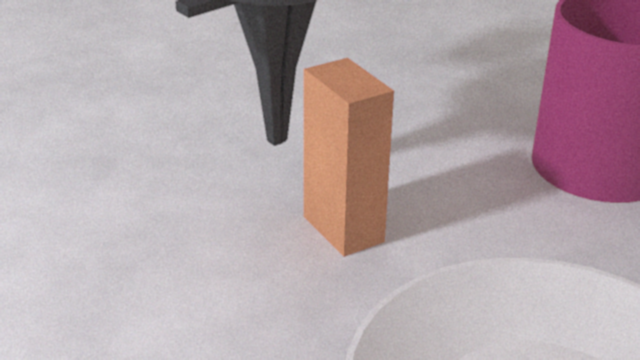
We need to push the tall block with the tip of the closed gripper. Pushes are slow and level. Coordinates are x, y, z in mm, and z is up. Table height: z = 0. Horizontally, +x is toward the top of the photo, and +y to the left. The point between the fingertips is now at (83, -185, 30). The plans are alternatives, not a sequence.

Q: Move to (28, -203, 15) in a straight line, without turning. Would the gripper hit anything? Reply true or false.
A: true

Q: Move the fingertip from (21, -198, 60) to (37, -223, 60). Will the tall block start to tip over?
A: Yes

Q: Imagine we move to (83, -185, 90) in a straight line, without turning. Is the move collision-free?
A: Yes.

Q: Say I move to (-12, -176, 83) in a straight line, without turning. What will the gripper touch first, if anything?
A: Nothing
